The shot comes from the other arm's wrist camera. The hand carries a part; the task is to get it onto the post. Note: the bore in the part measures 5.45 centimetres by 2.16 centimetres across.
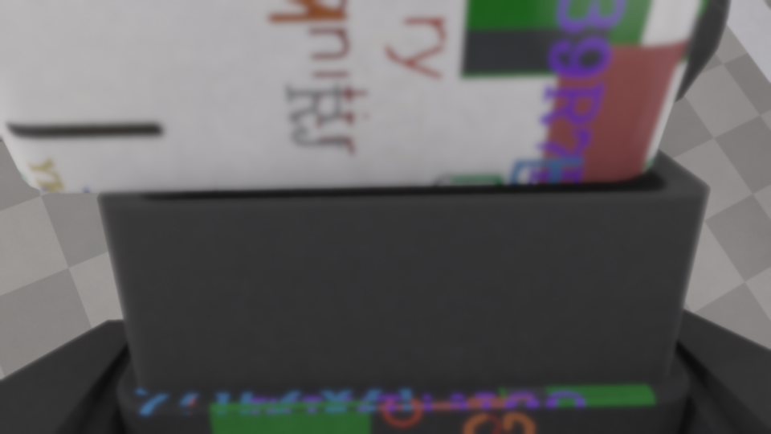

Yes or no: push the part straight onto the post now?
No. Swing the part's back end 17° away from the camera, pivoting on its leading end. Shift the part 5.9 mm right and 4.7 mm towards the camera. Then push it straight on.
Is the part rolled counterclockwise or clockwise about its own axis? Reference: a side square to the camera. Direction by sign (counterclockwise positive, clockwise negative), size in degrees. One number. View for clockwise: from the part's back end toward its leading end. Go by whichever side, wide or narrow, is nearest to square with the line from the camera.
-4
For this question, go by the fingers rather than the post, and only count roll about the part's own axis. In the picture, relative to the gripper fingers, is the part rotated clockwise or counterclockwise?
It's rotated clockwise.
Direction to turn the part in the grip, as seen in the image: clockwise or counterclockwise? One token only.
counterclockwise
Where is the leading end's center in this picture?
(341, 111)
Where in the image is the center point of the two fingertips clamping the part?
(341, 90)
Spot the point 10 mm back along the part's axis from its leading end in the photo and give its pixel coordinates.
(335, 17)
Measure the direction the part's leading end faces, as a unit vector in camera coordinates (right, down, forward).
[0.02, 0.76, 0.65]
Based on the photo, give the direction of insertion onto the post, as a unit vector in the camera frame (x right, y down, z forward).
[0.01, 0.91, 0.41]
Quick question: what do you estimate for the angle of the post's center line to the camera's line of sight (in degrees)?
71
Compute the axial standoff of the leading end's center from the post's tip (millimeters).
3.9
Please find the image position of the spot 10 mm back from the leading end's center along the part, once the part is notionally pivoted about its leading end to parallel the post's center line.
(337, 10)
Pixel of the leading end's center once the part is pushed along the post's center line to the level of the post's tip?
(342, 147)
